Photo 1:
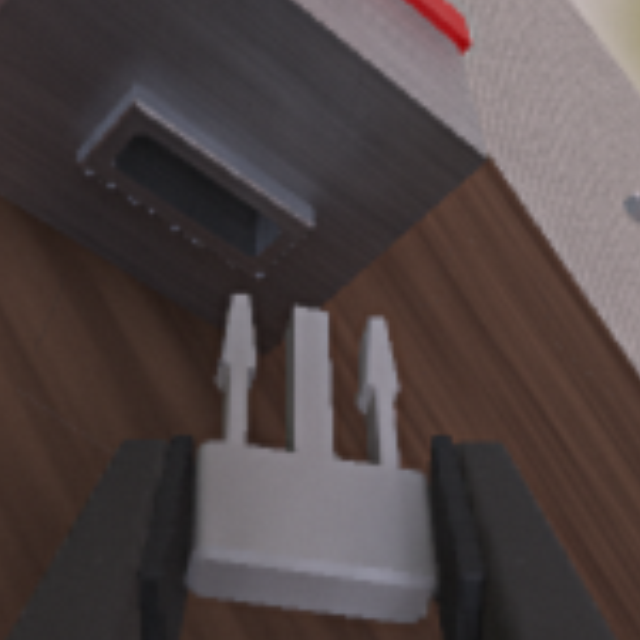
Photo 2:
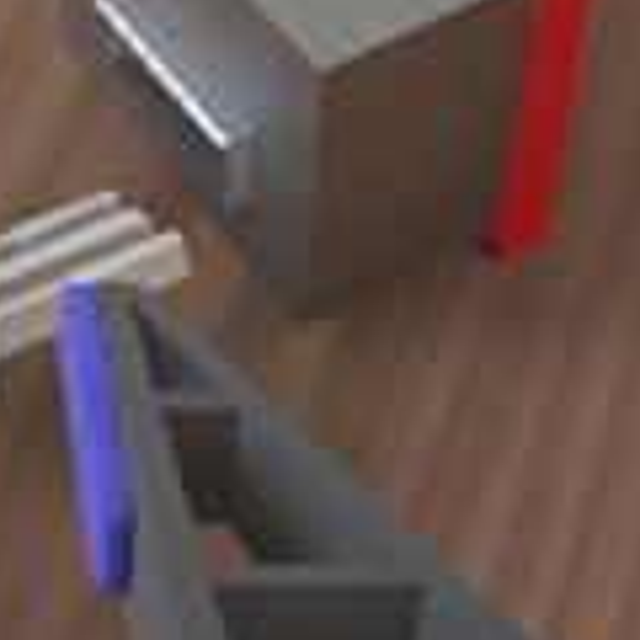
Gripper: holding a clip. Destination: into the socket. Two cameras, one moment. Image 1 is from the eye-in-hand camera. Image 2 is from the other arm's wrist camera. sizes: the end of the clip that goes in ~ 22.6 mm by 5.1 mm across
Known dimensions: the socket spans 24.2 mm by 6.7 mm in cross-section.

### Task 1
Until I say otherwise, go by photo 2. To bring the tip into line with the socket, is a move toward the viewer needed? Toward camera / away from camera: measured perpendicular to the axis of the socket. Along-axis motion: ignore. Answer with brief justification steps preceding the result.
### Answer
Photo 2: tip at (148, 231), socket at (158, 103)
Photo 1: tip at (305, 321), socket at (199, 197)
Let g be the gap along the axis, d the offset away from photo 2's camera, and s the offset downward in photo 2
s ≈ 13.7 mm
In photo 2 it looks 7.2 mm out along the axis: 0.93 g + 0.36 d - 0.01 s = 7.2
In photo 1 it looks 14.2 mm across the axis (right is positive): -0.97 d + 0.25 s = 14.2
Solving: g = 12.2 mm, d = -11.1 mm
Final answer: No
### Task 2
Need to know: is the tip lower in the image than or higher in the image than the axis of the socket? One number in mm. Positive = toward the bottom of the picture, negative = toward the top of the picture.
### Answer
13.7
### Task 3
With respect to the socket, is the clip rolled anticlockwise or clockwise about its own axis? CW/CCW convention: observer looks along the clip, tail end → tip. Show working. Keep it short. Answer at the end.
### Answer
Across its tip, its midline runs from (143, 212) to (153, 251)
Matched to the socket, that would run from (148, 217) to (149, 245)
So it's rolled about 29° anticlockwise
Final answer: Anticlockwise
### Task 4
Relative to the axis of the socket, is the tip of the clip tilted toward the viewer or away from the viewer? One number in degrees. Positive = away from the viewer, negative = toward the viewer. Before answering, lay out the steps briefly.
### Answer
If it were straight, the clip would be seen about 71° from end-on
It's seen about 72° from end-on
Its tail end leans 72 - 71 = 1° away from the viewer, so its tip points toward the viewer
Final answer: -1
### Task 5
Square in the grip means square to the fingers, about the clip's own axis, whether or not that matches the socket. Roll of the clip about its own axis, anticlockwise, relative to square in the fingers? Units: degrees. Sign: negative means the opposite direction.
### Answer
-13
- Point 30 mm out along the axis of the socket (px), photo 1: (196, 351)
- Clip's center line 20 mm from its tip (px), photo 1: (308, 427)
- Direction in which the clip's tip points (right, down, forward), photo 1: [0.00, -0.70, 0.72]
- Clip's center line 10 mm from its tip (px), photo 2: (73, 264)
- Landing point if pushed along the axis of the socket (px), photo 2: (235, 191)
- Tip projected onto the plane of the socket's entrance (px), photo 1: (301, 263)
